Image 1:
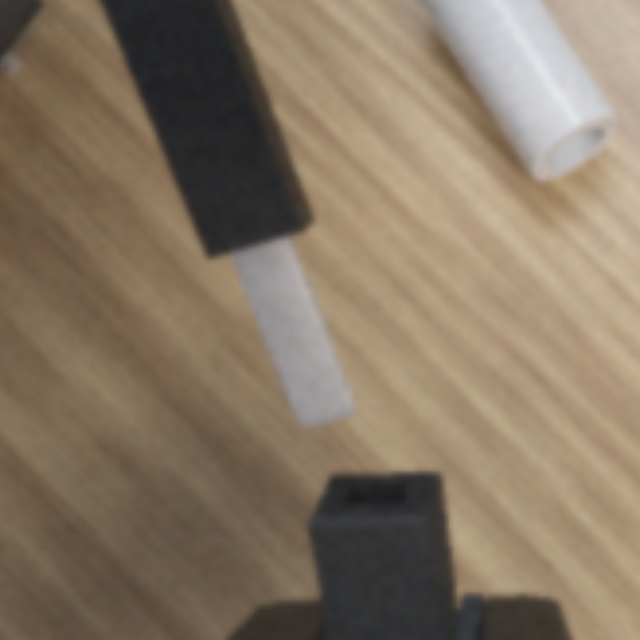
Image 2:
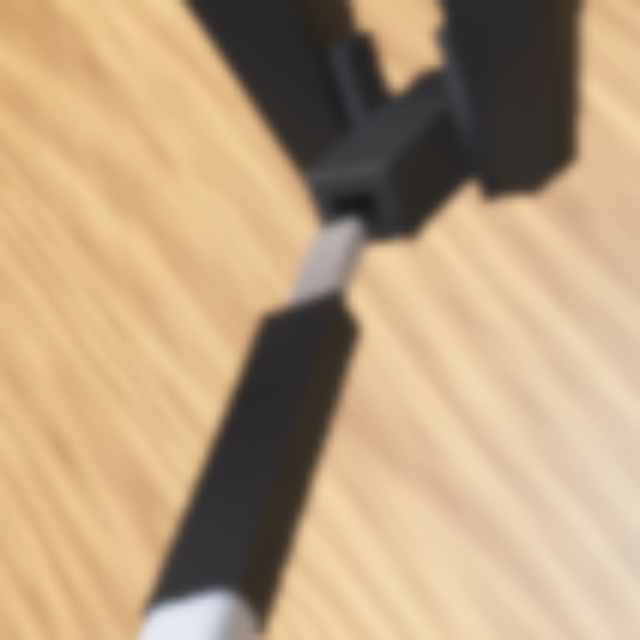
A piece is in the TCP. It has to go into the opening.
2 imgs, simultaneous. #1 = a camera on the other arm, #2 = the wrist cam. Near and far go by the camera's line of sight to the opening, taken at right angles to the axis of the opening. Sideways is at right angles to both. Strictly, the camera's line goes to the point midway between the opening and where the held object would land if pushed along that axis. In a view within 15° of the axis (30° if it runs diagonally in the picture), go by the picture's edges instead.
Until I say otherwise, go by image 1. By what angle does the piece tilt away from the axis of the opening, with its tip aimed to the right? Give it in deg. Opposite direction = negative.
+12
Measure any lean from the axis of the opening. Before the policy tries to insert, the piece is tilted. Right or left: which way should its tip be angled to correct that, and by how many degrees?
Left, 12 degrees
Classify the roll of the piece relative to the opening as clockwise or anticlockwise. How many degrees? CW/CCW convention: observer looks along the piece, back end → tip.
Can't tell exactly from this view: probably between 19° clockwise and 10° anticlockwise. A closer look or another angle would help.
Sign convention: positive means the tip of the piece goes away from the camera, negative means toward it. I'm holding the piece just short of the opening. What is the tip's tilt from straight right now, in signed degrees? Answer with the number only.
-11
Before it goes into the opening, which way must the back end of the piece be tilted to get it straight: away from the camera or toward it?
The back end must be tilted 11° toward the camera.
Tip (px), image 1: (332, 416)
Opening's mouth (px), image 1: (376, 493)
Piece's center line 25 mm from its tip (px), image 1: (177, 24)
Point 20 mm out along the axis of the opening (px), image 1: (334, 205)
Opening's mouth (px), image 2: (355, 210)
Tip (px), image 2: (342, 237)
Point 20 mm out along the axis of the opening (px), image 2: (231, 329)
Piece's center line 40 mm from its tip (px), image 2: (221, 574)
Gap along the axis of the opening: 6.1 mm
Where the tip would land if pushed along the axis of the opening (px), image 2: (377, 203)
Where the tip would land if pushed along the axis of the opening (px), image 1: (345, 496)
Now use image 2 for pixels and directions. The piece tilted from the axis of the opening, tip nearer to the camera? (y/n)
No
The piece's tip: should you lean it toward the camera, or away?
toward
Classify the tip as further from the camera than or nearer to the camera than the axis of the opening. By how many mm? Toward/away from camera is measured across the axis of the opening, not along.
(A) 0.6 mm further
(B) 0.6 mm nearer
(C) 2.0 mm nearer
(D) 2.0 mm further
C
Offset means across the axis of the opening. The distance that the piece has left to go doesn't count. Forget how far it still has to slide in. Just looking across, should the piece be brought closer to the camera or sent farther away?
farther away
